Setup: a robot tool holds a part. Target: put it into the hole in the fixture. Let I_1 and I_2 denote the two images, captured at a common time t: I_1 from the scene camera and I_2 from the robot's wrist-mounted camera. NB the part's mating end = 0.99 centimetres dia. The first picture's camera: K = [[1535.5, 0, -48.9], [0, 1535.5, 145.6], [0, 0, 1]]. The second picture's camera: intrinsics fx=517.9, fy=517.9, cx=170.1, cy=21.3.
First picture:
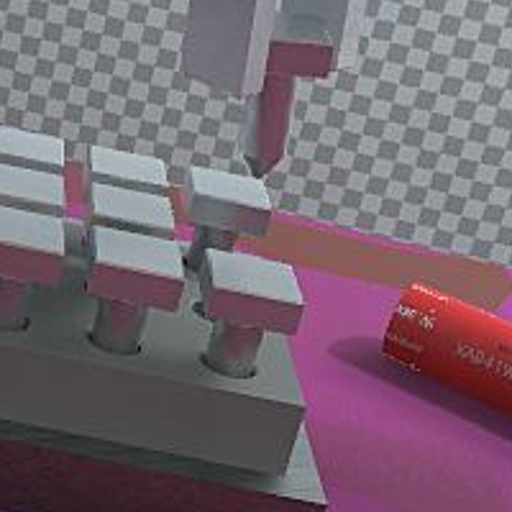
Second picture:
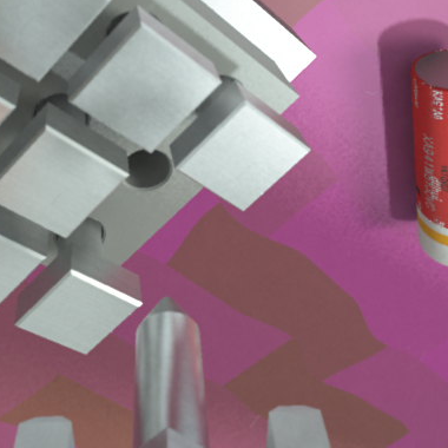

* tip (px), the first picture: (257, 176)
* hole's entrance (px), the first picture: (216, 311)
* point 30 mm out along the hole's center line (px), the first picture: (253, 184)
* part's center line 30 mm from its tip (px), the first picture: (280, 40)
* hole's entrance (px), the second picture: (146, 170)
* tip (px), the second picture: (166, 301)
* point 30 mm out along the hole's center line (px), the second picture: (165, 288)
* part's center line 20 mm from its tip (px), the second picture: (170, 435)
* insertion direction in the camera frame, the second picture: [-0.15, -0.41, 0.90]
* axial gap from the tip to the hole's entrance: 32.0 mm
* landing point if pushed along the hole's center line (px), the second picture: (146, 172)
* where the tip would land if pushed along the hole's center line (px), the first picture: (218, 312)
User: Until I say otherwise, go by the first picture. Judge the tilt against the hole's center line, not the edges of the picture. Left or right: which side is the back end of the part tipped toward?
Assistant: Left
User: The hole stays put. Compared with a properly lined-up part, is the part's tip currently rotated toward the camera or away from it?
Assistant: The tip is rotated 4.2° away from the camera.
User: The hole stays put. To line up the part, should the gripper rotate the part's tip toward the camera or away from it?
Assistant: Rotate the tip 4.2° toward the camera.
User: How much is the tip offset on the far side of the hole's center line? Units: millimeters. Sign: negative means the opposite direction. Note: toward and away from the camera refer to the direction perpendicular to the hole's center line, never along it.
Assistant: -0.2
